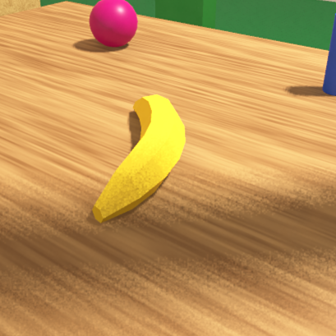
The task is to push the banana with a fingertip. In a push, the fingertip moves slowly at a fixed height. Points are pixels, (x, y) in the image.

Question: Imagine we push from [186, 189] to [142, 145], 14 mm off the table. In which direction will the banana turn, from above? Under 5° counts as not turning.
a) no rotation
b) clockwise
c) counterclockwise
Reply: b
